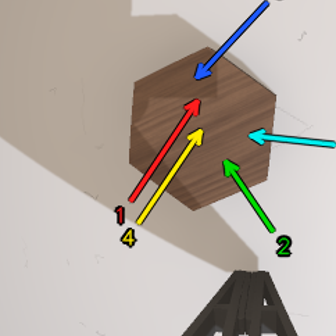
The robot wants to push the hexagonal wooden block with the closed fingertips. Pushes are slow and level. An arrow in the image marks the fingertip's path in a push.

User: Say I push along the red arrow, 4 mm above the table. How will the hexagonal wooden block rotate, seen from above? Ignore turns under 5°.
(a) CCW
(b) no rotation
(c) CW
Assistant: c

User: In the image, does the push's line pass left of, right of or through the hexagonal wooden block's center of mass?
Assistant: Left of it

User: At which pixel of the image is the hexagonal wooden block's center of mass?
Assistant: (204, 127)
